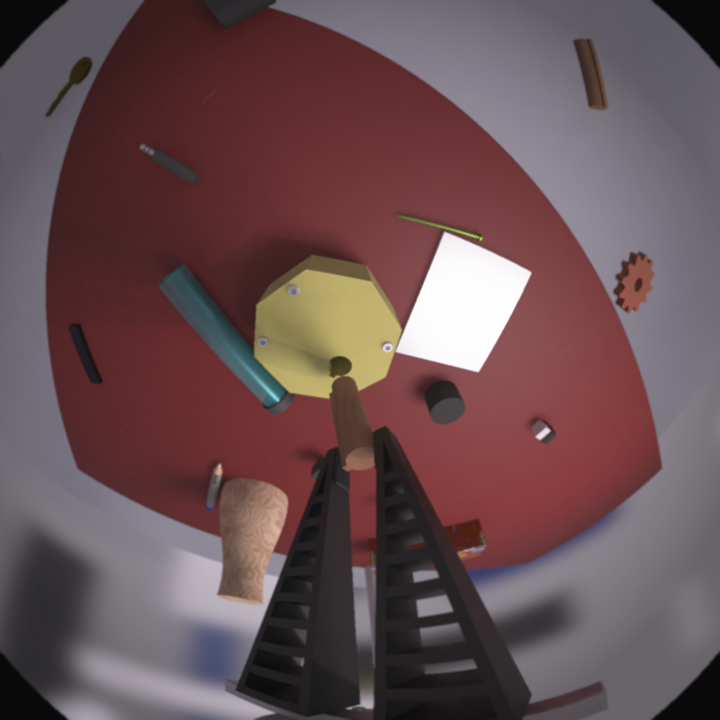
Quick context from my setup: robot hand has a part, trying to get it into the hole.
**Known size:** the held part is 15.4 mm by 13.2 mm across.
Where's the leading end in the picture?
(344, 386)
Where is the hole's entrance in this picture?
(339, 366)
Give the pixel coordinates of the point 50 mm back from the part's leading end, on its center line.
(362, 456)
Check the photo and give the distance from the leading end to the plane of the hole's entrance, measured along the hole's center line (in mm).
12 mm
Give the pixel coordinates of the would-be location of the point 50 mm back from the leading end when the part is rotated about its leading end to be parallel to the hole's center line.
(346, 465)
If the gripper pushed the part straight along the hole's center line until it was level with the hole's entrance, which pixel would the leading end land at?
(343, 373)
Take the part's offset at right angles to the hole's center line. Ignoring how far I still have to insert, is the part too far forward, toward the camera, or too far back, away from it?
It's too far back.
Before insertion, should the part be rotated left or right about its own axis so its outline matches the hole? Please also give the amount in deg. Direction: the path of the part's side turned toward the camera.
Left, 20.1 degrees
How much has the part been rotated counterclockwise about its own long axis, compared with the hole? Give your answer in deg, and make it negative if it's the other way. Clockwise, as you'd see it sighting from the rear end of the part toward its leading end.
-20.1
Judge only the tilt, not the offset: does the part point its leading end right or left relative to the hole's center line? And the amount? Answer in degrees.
Left, 7.2 degrees
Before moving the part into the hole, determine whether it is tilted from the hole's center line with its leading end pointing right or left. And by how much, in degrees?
Left, 7.2 degrees
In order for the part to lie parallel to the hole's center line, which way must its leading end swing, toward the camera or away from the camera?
Toward
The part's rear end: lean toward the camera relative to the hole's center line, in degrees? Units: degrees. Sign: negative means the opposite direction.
6.3
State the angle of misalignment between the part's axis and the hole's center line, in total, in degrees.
9.5 degrees
